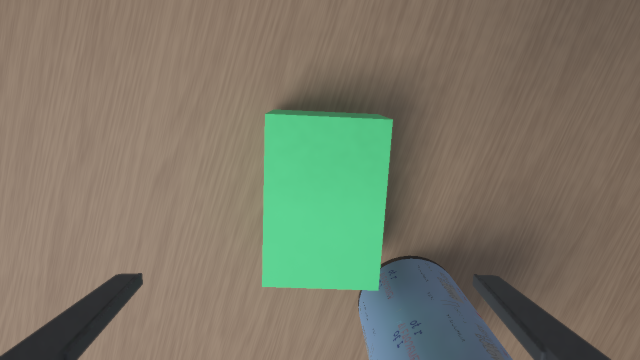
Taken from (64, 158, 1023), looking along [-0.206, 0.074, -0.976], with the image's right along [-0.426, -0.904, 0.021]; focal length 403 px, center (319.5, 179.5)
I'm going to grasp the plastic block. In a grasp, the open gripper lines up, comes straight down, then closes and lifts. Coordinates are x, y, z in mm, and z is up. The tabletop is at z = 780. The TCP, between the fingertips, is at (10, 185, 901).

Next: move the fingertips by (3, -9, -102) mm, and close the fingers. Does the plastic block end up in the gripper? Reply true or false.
true

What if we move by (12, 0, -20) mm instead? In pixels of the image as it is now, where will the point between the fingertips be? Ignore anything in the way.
(295, 226)

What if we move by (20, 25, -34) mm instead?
(233, 223)

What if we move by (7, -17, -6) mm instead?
(344, 233)

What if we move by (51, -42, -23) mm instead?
(354, 79)

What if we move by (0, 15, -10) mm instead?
(271, 282)

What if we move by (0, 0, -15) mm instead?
(309, 259)

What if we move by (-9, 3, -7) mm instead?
(312, 295)
